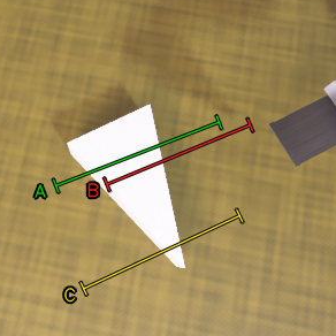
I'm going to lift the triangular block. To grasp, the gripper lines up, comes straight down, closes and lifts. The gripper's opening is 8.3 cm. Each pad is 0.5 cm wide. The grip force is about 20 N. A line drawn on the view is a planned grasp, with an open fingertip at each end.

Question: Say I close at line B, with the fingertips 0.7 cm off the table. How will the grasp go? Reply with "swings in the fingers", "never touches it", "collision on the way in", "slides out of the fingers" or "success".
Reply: collision on the way in
